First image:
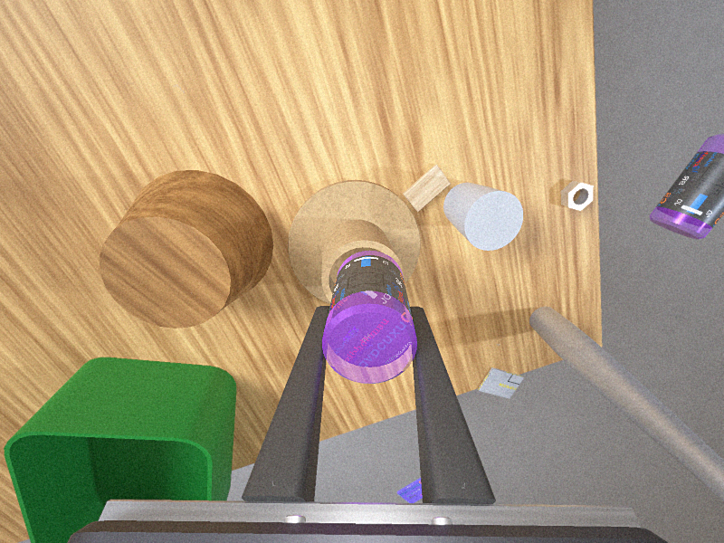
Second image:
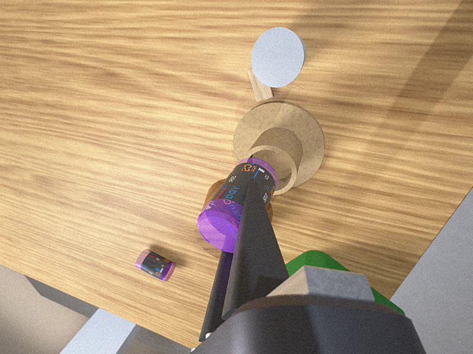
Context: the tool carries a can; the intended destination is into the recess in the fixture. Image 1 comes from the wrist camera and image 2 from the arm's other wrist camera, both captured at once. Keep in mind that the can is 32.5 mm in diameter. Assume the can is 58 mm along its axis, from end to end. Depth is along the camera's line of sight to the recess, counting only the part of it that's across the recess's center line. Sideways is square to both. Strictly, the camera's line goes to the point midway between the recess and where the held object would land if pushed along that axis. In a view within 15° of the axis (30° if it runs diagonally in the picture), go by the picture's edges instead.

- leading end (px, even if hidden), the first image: (370, 280)
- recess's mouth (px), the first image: (363, 279)
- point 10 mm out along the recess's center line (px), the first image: (365, 287)
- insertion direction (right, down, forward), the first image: [-0.11, -0.42, 0.90]
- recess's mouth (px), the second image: (267, 171)
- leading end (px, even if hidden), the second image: (256, 175)
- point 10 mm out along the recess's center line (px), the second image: (264, 178)
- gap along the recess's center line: 14.9 mm
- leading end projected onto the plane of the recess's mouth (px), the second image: (261, 166)
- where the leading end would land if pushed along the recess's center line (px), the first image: (366, 269)

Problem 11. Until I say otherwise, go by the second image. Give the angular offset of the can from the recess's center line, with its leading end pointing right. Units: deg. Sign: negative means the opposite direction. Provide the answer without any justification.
1

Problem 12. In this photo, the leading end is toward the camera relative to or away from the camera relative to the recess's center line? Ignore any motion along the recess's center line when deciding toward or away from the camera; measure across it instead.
toward

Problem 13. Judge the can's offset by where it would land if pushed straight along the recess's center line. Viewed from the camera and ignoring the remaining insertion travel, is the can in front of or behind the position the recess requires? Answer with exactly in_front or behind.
in_front

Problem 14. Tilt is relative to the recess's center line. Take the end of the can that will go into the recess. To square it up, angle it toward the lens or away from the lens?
Away from the lens

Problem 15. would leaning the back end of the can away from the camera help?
no

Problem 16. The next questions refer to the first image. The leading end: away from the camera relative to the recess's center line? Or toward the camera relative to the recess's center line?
toward

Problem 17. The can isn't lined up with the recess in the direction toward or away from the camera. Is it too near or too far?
Too near

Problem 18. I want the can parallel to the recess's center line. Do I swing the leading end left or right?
left
